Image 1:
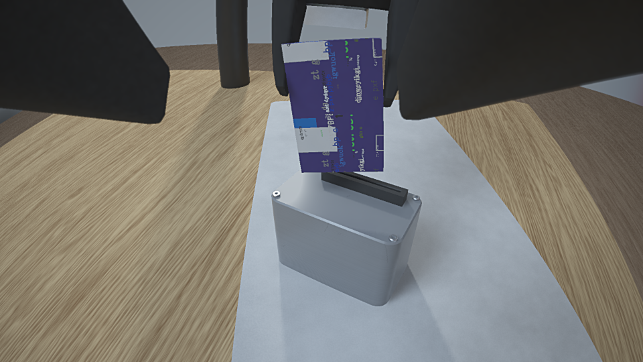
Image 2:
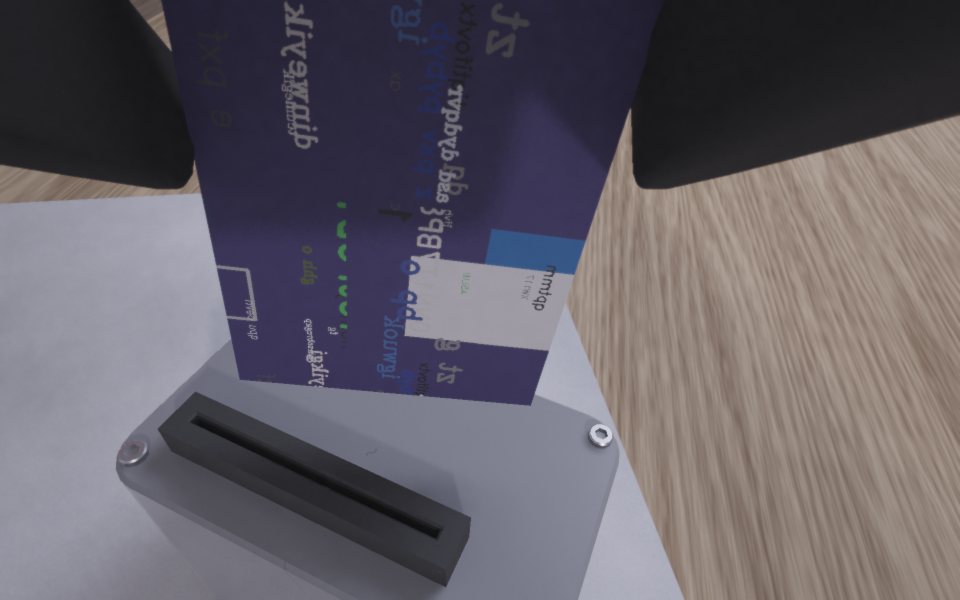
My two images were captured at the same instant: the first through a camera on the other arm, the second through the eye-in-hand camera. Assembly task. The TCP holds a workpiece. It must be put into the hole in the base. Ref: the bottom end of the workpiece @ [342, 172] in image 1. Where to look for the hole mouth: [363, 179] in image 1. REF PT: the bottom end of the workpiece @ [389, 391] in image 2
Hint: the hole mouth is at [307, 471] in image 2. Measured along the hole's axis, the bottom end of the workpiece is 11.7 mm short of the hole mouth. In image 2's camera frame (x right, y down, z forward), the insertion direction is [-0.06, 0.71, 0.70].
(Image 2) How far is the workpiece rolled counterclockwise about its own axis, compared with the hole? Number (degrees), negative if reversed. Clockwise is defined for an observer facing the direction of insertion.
24

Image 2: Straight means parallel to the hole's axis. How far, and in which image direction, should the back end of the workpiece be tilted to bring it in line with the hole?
6° to the left

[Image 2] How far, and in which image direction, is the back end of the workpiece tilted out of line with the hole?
6° to the right

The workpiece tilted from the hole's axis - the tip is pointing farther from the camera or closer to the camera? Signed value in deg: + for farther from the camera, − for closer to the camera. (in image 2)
-1

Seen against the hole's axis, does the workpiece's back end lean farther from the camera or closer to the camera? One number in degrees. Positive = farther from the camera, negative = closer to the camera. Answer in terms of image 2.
1

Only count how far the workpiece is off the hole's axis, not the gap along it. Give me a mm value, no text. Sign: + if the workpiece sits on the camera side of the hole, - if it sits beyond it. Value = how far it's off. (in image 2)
-4.9
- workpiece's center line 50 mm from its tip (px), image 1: [336, 100]
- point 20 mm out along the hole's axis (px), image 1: [365, 154]
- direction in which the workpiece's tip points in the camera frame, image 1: [0.10, 0.80, 0.59]
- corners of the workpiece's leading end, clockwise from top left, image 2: [249, 377], [523, 402], [523, 405], [247, 381]
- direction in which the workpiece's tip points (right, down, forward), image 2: [-0.16, 0.74, 0.66]
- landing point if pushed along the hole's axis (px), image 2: [393, 426]
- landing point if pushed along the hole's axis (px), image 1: [341, 186]
